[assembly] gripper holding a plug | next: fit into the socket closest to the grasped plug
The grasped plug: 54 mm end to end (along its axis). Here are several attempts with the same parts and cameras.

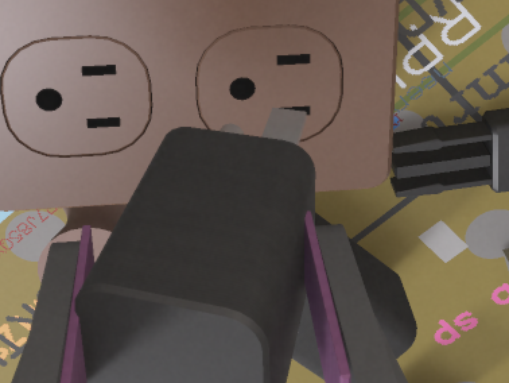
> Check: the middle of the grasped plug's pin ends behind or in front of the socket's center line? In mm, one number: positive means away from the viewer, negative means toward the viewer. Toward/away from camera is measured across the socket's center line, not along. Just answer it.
-3.0
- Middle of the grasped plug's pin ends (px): [263, 136]
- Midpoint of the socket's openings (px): [269, 87]

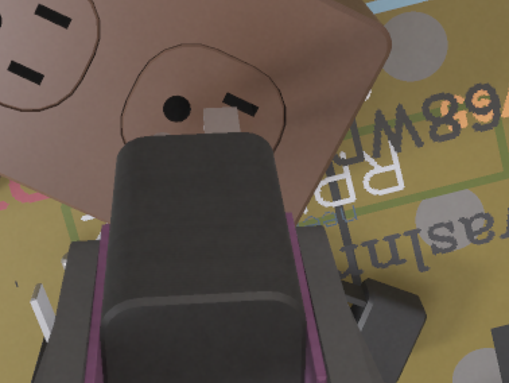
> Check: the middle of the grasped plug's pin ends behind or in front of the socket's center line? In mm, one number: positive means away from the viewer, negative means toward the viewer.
+0.3
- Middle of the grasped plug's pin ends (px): [193, 140]
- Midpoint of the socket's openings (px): [203, 121]

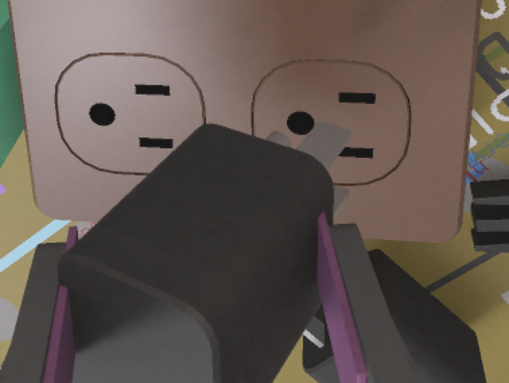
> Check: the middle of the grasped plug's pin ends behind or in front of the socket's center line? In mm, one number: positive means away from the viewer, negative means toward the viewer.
-3.3
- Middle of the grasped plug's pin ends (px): [309, 149]
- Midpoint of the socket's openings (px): [330, 124]
